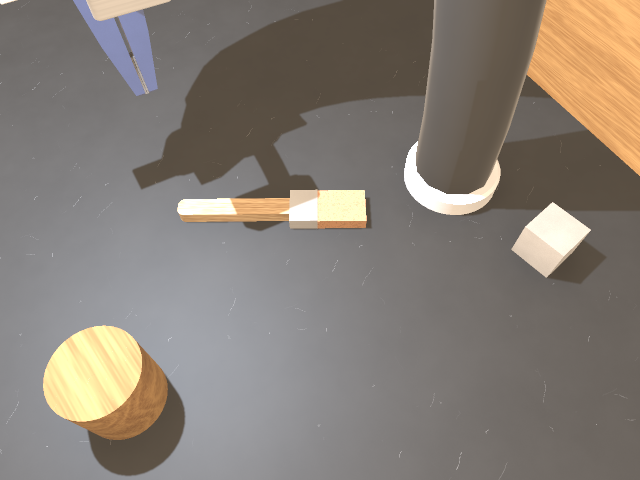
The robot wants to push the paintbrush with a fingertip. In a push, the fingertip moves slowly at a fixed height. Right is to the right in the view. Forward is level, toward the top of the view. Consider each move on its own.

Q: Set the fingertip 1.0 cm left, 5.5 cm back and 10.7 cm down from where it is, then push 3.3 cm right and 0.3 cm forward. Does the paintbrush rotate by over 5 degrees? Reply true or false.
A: false

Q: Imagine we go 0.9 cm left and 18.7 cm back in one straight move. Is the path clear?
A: Yes

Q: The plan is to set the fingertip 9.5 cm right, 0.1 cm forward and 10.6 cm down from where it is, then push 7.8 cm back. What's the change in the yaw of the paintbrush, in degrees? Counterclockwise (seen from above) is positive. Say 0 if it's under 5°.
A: 34

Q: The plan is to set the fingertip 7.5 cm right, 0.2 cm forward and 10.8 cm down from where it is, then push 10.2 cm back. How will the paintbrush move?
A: It slides, and turns counterclockwise by about 45° (seen from above).

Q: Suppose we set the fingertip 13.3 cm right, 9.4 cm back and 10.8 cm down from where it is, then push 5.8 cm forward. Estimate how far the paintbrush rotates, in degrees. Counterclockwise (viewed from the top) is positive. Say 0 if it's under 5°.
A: 22

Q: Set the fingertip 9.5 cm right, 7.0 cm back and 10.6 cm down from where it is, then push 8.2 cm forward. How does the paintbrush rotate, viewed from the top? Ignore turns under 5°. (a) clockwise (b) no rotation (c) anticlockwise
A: a

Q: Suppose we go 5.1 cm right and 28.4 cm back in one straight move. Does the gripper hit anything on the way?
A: No

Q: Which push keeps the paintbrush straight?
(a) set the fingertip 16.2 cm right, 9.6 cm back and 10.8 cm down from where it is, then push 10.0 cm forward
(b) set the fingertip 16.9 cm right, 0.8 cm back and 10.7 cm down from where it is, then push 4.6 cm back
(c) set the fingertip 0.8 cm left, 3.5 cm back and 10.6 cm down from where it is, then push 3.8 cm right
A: (c)

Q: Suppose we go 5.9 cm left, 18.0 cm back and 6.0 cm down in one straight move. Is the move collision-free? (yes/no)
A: yes

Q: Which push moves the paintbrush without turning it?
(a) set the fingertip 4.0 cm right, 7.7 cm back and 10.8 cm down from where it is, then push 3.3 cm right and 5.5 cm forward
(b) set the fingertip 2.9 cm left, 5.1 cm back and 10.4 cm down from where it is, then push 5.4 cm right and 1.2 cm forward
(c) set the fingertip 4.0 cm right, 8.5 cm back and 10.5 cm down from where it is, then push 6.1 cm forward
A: (b)
